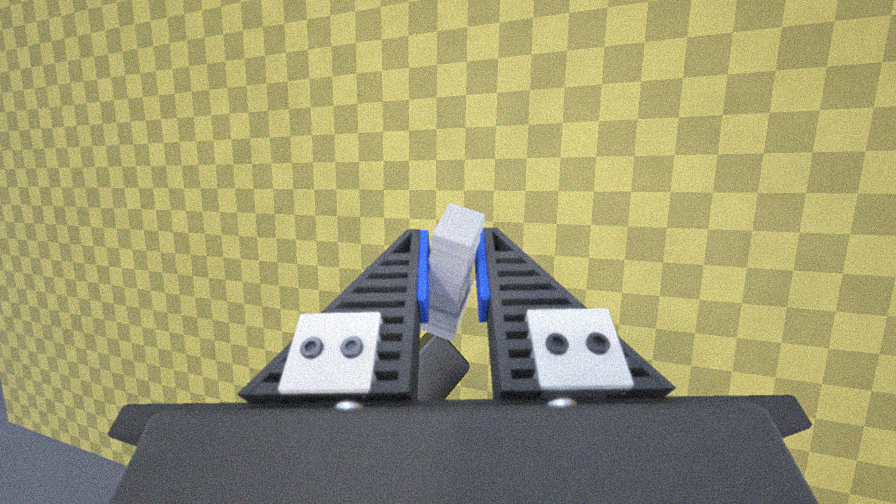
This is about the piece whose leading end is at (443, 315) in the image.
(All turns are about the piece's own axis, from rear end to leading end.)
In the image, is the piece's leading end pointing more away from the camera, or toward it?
Away
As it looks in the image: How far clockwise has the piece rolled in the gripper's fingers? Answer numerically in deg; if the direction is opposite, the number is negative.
21
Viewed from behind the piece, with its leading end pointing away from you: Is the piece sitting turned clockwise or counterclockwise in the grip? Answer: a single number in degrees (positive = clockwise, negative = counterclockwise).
21
